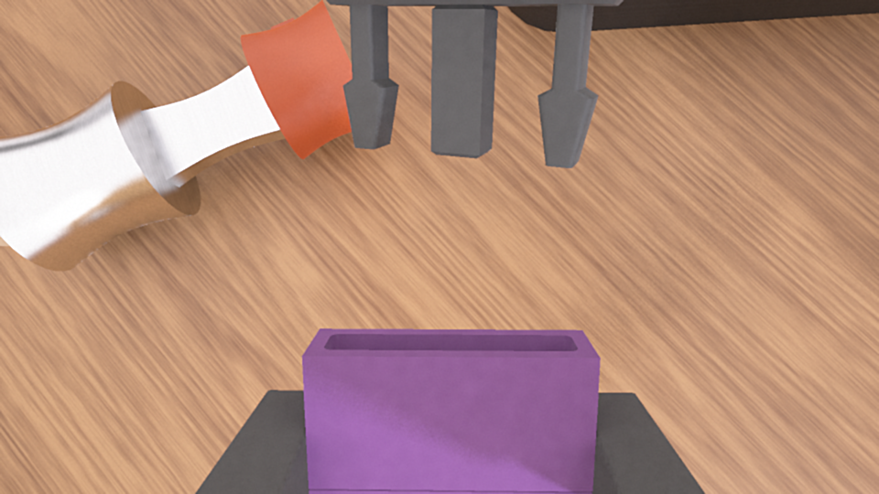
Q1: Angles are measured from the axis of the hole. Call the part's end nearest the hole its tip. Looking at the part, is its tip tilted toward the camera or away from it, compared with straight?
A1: away
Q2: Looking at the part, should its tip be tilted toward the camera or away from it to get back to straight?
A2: toward
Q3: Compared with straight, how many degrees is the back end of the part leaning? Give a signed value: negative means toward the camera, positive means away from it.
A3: -9°
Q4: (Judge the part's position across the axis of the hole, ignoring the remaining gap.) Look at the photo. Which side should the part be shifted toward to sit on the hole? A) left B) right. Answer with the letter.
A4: A
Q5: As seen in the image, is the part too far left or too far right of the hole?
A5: Too far right
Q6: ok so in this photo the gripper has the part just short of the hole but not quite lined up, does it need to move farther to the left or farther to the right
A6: farther to the left
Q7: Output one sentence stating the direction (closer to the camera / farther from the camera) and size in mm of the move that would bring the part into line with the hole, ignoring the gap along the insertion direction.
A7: Move it 2 mm closer to the camera.
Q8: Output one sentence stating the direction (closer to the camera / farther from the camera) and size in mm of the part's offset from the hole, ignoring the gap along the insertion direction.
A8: The part is 2 mm farther from the camera.
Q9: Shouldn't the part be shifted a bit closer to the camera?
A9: Yes
